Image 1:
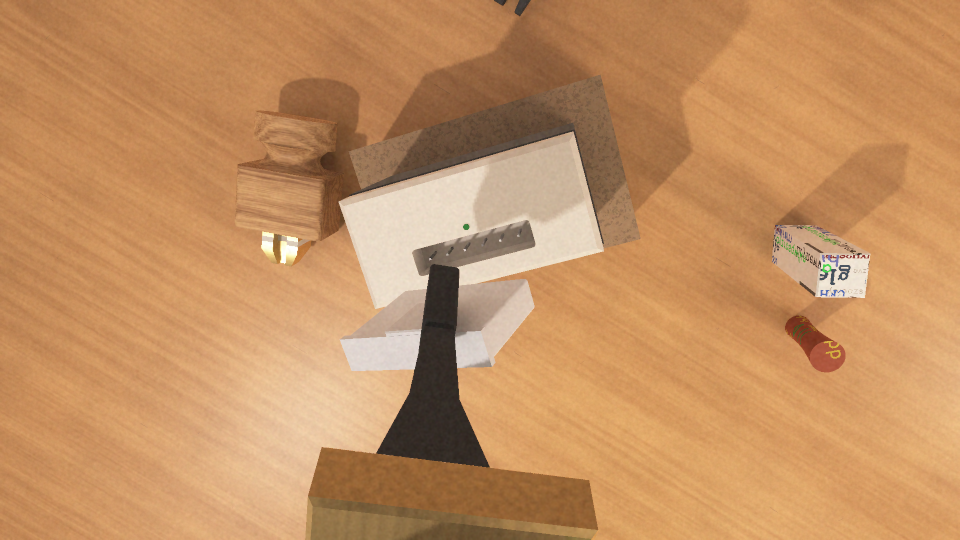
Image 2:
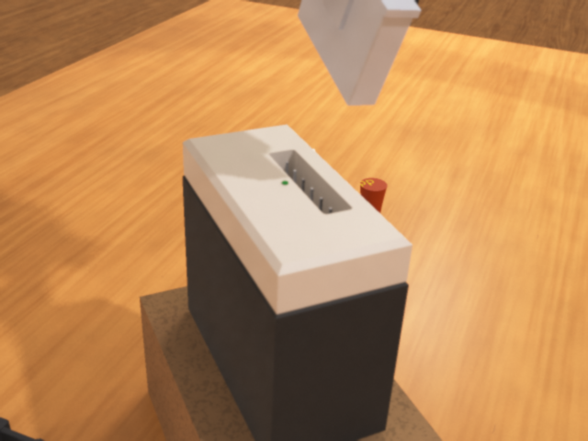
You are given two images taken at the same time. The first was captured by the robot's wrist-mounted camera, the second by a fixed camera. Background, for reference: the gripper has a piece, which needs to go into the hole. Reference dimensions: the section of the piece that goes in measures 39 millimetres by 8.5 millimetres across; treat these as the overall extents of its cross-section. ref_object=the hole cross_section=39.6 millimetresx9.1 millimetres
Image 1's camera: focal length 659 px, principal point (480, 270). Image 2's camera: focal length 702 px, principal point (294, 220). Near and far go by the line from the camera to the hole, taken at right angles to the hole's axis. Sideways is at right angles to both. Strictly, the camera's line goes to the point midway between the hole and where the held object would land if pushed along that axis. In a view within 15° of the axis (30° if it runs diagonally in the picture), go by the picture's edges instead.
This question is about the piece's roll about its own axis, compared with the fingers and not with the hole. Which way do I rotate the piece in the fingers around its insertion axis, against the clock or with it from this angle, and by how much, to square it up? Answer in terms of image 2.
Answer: With the clock, 29°
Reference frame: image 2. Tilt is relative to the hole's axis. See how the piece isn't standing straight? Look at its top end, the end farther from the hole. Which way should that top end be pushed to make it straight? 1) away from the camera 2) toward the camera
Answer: 1
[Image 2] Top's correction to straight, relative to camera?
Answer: 16° away from the camera.
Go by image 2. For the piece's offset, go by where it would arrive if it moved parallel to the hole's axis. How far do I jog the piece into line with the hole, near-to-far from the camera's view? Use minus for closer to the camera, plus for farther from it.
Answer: -4.3 mm
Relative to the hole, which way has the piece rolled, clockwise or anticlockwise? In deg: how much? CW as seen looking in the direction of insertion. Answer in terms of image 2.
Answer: clockwise, 2°
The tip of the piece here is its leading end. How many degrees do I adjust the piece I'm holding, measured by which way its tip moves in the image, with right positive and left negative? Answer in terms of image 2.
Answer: 13°
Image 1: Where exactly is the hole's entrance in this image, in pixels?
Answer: (472, 248)
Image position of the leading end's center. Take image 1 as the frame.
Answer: (466, 299)
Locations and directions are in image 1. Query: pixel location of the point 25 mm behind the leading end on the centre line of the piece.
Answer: (420, 343)
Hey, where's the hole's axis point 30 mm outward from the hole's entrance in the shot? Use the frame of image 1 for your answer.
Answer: (458, 272)
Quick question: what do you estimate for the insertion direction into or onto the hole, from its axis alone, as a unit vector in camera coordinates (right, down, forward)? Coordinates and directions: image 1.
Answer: [0.13, -0.25, 0.96]
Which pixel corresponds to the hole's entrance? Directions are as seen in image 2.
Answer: (308, 179)
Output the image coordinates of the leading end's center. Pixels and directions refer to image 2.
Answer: (334, 58)
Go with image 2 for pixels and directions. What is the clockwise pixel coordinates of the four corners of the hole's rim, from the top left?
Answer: (267, 153), (294, 149), (353, 208), (324, 214)
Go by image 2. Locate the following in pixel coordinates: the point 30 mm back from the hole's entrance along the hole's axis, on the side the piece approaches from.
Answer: (313, 82)
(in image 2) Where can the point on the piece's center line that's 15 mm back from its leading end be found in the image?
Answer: (351, 11)
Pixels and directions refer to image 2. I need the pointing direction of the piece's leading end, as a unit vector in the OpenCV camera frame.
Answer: [-0.25, 0.64, 0.73]
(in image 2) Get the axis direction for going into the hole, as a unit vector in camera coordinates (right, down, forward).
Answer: [-0.04, 0.85, 0.52]
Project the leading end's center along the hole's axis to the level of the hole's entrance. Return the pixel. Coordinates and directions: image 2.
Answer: (325, 173)
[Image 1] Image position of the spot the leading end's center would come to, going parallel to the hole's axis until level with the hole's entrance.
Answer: (482, 266)
